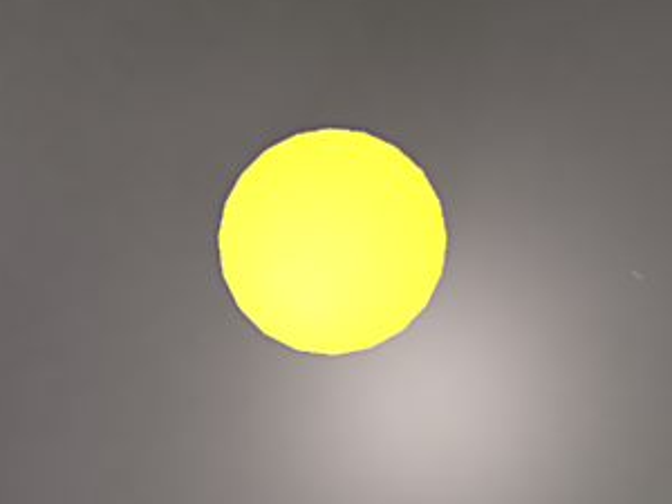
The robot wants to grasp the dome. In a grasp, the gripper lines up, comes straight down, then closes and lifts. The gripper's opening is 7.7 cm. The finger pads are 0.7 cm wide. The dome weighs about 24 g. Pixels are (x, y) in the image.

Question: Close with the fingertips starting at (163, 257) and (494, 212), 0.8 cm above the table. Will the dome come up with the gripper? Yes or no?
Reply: Yes
